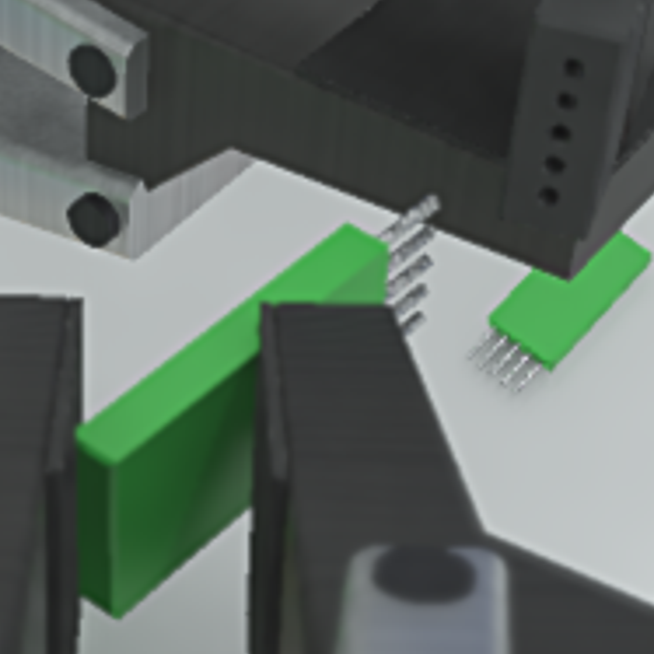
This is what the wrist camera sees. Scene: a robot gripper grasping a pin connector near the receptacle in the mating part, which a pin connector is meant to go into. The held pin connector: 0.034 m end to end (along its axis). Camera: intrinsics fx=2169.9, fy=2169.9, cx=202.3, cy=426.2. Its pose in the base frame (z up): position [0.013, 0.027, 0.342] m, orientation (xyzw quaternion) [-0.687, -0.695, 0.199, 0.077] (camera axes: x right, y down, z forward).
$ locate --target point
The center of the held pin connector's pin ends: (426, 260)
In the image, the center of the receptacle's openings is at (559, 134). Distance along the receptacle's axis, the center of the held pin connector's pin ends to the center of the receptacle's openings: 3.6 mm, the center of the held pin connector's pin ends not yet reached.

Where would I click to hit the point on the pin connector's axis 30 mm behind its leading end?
(133, 499)
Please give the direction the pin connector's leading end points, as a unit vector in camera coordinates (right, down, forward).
[0.65, -0.52, 0.56]
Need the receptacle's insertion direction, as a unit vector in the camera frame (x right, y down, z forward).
[0.35, -0.64, 0.69]
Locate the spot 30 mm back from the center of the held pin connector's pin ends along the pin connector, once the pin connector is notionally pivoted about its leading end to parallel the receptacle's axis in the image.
(286, 560)
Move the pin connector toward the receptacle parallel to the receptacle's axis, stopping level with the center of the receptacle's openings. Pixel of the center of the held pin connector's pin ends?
(441, 229)
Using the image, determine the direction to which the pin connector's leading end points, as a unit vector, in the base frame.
[-0.72, 0.55, -0.42]
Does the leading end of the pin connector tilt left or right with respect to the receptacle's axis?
Right
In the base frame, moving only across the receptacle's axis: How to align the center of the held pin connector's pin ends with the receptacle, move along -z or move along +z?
+z
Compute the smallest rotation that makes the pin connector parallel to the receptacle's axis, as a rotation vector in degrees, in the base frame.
[-9, 2, 18]
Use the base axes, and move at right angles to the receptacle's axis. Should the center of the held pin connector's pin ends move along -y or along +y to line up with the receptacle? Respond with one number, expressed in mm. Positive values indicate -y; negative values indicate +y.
-8.2
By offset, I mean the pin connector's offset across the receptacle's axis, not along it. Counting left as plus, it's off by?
4.6 mm
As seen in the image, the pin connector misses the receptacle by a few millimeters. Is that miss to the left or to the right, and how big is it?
To the left, 4.6 mm
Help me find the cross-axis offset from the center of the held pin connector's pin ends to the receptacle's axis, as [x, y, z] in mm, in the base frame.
[-2.1, 8.2, 8.6]
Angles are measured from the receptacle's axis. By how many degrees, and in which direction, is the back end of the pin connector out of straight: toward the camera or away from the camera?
5°, away from the camera
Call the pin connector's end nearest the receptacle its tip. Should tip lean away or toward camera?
away
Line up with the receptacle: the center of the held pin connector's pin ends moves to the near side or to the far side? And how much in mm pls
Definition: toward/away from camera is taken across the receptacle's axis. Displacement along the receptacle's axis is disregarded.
Near side, 11.2 mm
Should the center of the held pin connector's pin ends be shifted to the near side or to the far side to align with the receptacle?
Near side
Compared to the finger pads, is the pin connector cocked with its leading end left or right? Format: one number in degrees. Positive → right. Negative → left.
40
